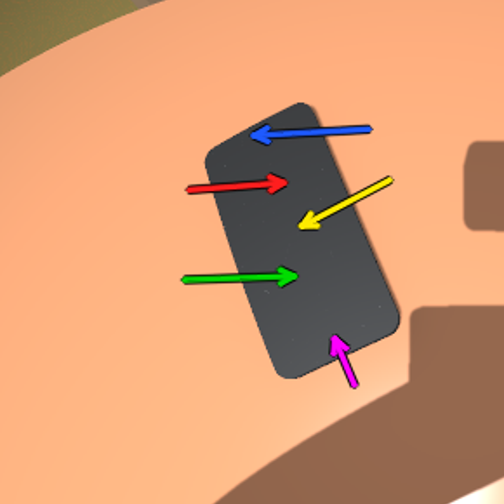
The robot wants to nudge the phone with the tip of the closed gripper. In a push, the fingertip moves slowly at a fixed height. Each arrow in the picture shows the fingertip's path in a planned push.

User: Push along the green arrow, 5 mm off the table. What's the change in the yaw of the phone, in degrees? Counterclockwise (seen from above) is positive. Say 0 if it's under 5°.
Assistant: 24

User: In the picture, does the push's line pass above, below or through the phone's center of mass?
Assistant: Below it

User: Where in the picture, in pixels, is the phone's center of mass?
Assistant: (292, 231)

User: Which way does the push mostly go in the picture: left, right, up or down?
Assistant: right

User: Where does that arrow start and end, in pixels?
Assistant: From (184, 279) to (294, 276)
